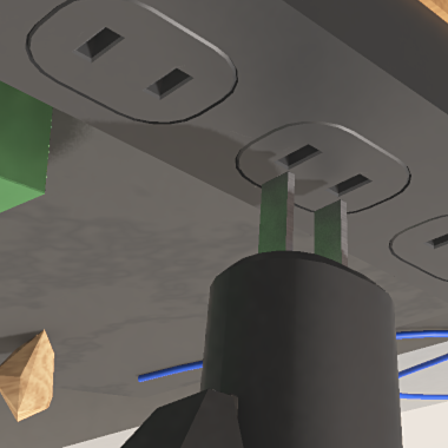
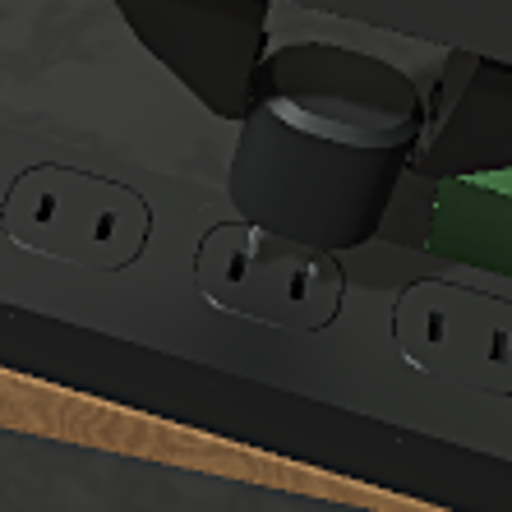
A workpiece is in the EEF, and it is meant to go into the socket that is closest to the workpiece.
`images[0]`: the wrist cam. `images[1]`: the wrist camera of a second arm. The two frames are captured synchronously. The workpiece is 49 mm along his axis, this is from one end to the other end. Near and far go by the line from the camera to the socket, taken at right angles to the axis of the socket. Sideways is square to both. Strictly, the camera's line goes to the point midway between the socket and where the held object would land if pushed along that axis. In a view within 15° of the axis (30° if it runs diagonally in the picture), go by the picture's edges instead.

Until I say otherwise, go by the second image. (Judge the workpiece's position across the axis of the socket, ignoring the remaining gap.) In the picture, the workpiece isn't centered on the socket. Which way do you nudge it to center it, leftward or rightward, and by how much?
Leftward, 1.3 mm
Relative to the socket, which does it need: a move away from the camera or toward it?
toward
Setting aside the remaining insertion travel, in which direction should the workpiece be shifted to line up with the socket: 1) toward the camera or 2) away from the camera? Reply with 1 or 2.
1
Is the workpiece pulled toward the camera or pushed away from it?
pushed
